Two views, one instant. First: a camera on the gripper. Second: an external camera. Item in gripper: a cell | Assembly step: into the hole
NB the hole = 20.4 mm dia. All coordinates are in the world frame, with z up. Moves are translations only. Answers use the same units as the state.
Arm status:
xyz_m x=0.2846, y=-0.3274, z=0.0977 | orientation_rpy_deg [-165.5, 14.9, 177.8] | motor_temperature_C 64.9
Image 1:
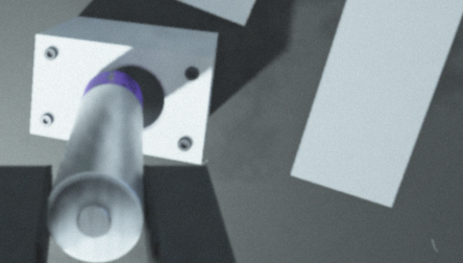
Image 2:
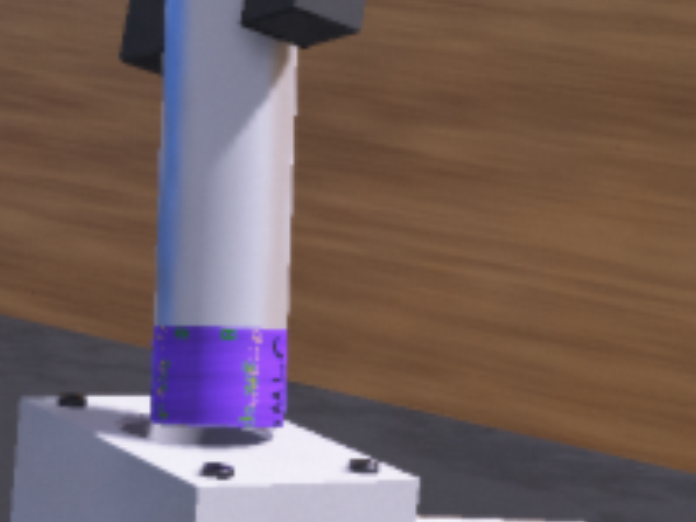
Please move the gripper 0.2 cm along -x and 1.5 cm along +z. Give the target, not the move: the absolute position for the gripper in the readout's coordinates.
x=0.2826, y=-0.3274, z=0.1127
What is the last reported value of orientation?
[-165.5, 14.9, 177.8]
